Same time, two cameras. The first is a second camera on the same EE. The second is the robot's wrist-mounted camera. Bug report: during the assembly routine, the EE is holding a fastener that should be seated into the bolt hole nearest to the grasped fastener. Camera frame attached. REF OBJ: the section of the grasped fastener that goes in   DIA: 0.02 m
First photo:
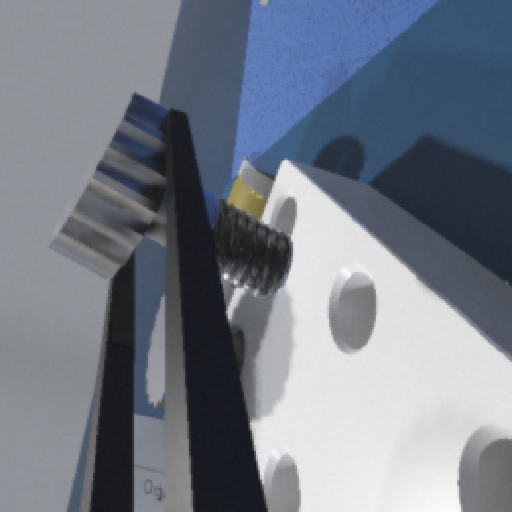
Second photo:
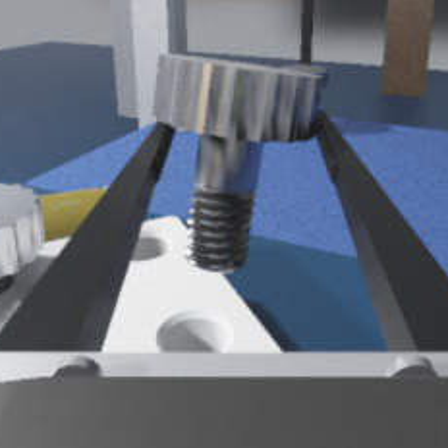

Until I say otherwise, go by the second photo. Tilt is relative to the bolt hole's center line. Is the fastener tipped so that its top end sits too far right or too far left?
right
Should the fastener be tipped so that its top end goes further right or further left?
left
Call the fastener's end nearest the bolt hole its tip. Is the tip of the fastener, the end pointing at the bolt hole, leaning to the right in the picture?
No
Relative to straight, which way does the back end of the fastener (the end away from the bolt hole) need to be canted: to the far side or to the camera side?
Camera side
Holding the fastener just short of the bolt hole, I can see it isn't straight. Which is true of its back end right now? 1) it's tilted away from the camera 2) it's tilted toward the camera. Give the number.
1
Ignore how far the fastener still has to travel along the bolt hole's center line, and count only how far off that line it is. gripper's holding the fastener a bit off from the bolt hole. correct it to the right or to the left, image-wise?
to the left
